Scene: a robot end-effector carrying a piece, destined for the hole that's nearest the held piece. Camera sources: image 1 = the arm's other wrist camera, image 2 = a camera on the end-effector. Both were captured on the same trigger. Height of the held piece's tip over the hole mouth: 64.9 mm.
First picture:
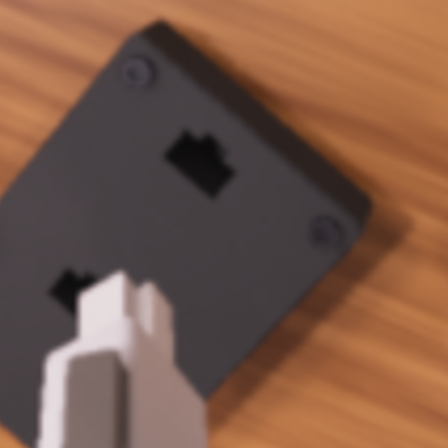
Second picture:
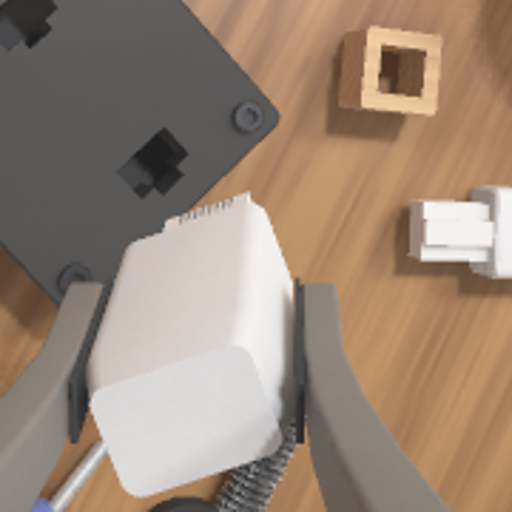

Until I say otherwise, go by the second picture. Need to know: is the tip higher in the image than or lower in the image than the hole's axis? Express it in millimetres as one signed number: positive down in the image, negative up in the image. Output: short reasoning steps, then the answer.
Tip at [215, 227], hole at [153, 162]
Gap along the axis ≈ 64.9 mm
Pushed straight in, it lands at [135, 193]
Its miss has a component of 30.7 px down in the image
Scale that way ≈ 5.44 px/mm
Offset = 30.7 / 5.44 = 5.6 mm
So: +5.6
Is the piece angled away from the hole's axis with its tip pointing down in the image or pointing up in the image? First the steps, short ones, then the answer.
Tip at [215, 227]
50 mm back along its center line: [187, 412]
If it were straight, that would be at [336, 279]
The difference has a component of 132.6 px down in the image
At about 10.83 px/mm, that's 132.6 / 10.83 = 12.2 mm
Its back end leans asin(12.2 / 50) = 14° that way, so its tip points up in the image
So: Up
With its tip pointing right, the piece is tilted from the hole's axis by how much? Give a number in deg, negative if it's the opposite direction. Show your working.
Tip at [215, 227]
50 mm back along its center line: [187, 412]
If it were straight, that would be at [336, 279]
The difference has a component of 139.3 px left
At about 10.27 px/mm, that's 139.3 / 10.27 = 13.6 mm
Its back end leans asin(13.6 / 50) = 16° that way, so its tip points right
So: +16
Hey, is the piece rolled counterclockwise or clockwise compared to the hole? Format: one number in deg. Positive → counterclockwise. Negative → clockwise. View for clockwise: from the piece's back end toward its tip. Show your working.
Across its tip, its midline runs from [175, 241] to [256, 213]
Matched to the hole, that would run from [183, 254] to [248, 200]
So it's rolled about 21° clockwise
So: -21
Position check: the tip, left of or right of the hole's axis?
Left
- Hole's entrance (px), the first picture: [199, 164]
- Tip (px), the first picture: [126, 312]
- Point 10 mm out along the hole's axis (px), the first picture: [185, 179]
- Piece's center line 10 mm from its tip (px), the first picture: [126, 358]
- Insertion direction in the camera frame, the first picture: [0.29, -0.23, 0.93]
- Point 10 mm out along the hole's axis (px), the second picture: [163, 165]
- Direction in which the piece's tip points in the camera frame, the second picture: [0.00, -0.17, 0.99]
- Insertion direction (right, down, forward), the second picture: [-0.28, 0.08, 0.96]
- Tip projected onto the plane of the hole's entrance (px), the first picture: [232, 179]
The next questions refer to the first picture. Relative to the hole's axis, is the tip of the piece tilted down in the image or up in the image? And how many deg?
13° up
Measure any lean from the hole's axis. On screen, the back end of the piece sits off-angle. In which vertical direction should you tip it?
Up
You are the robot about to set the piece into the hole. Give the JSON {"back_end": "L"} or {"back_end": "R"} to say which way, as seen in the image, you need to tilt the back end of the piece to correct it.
{"back_end": "L"}
